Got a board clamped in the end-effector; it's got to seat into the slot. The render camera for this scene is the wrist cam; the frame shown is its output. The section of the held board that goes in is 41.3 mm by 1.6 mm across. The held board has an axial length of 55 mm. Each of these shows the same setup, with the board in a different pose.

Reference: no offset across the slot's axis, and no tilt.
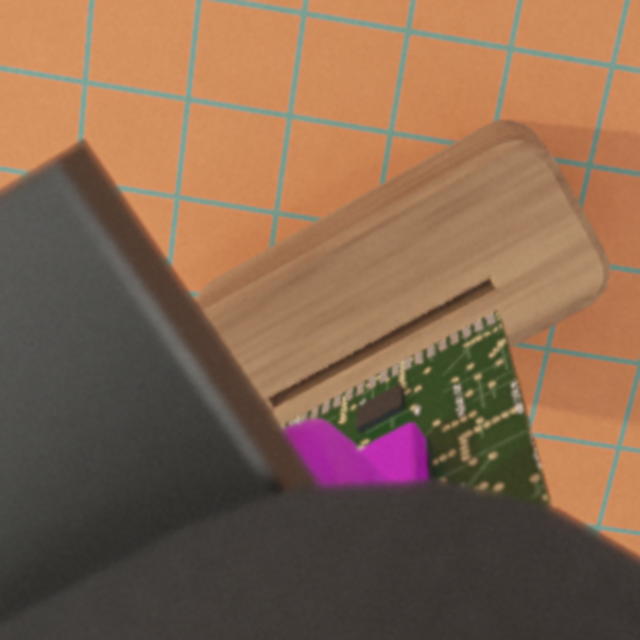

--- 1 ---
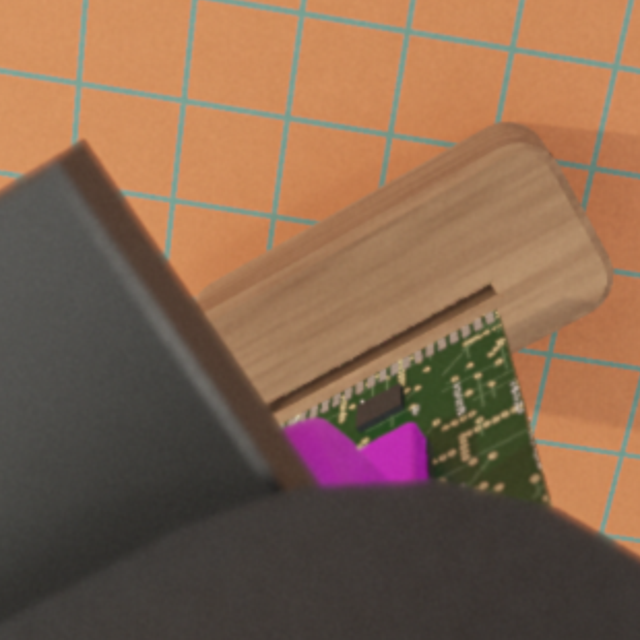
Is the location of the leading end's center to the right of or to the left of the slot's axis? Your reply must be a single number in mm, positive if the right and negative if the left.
0.0

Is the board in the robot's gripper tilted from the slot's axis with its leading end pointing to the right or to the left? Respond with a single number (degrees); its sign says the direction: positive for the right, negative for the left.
0

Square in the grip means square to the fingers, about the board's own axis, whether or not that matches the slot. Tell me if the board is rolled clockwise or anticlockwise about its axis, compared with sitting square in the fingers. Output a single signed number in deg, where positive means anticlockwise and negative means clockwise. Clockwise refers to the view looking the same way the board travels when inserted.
0
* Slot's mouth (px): (379, 352)
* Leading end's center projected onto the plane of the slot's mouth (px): (378, 352)

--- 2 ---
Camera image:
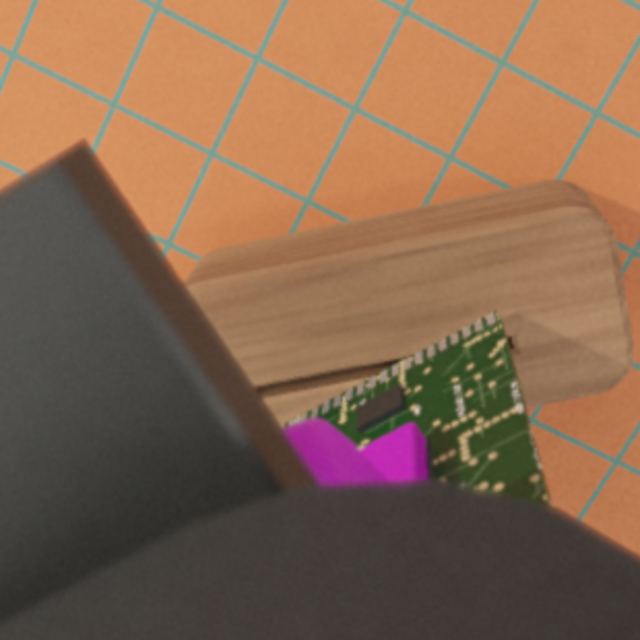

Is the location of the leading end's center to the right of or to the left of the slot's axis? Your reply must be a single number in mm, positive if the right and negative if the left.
0.0

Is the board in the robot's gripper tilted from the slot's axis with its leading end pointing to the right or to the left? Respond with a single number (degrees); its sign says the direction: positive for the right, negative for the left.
-1

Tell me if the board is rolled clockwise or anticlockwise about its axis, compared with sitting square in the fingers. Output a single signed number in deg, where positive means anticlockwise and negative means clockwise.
0
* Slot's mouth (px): (379, 371)
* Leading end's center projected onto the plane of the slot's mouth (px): (379, 371)

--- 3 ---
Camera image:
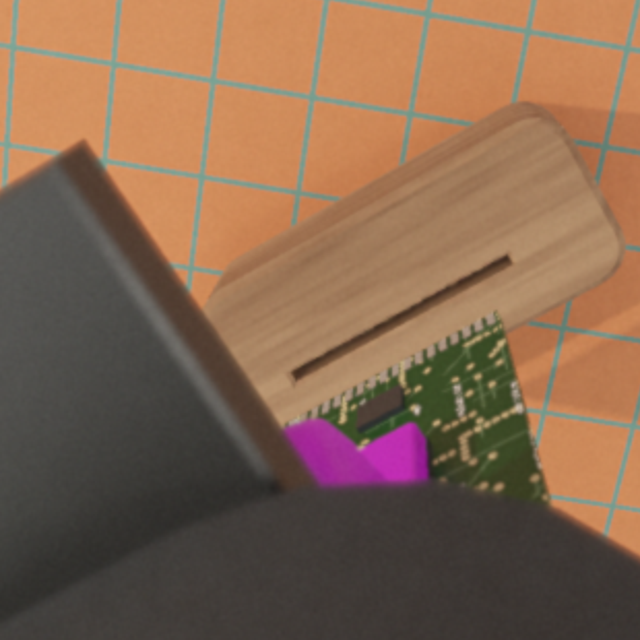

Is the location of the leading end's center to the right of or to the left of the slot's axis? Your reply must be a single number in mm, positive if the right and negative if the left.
-3.0

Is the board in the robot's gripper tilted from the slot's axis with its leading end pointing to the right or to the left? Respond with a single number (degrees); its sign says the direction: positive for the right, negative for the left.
-1

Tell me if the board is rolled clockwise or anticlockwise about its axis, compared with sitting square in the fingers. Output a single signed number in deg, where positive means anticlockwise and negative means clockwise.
0
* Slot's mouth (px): (399, 320)
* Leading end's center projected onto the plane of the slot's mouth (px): (381, 336)

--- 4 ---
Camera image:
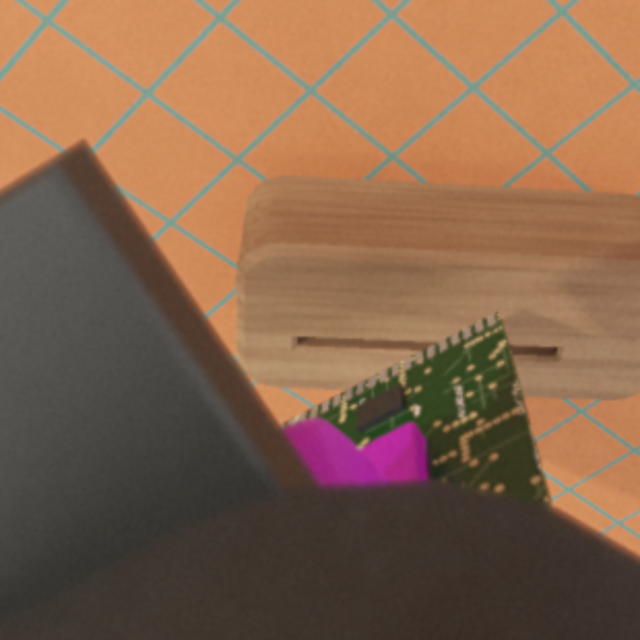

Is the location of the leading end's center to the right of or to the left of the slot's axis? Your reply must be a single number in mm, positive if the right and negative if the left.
-7.9

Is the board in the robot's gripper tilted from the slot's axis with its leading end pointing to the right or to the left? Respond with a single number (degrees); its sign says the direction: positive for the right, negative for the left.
1

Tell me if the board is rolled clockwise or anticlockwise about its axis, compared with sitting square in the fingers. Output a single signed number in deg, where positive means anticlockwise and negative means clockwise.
-1
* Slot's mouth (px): (428, 349)
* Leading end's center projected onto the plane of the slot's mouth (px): (377, 337)

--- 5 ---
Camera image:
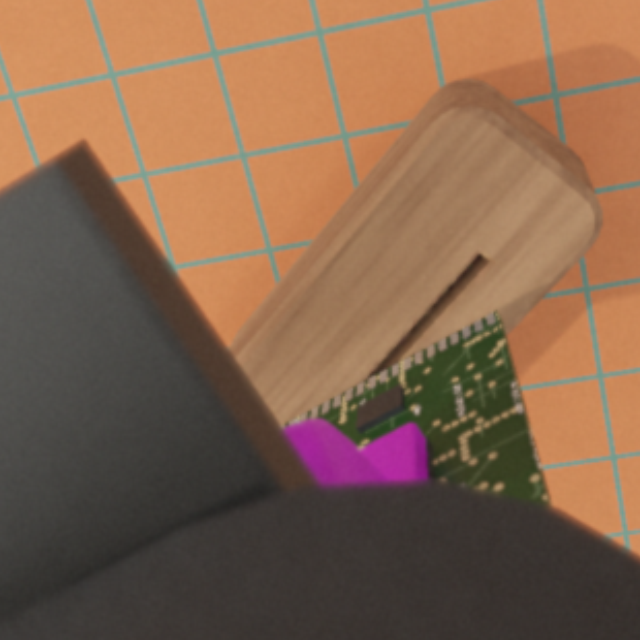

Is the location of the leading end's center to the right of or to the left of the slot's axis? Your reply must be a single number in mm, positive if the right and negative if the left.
-2.7

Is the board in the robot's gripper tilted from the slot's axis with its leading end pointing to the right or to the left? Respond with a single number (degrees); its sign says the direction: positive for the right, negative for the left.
-2

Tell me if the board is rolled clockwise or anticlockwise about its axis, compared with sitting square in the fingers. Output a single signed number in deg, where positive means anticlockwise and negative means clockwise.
0
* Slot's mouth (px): (399, 353)
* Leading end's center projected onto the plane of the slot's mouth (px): (381, 353)

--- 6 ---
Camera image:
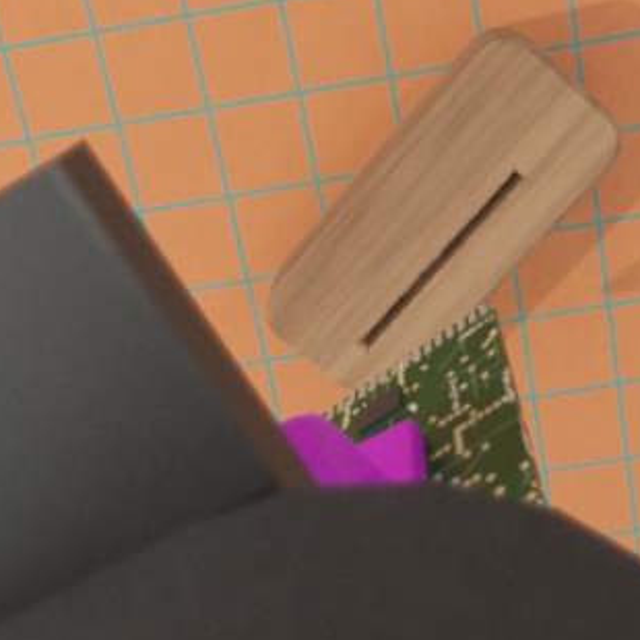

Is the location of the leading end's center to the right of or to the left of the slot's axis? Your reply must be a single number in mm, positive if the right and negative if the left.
-10.7

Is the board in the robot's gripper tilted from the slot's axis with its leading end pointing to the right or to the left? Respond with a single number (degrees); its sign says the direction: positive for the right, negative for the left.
0

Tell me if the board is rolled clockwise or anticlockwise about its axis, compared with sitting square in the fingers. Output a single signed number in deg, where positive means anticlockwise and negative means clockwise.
6
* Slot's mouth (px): (440, 262)
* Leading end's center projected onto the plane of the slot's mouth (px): (382, 307)
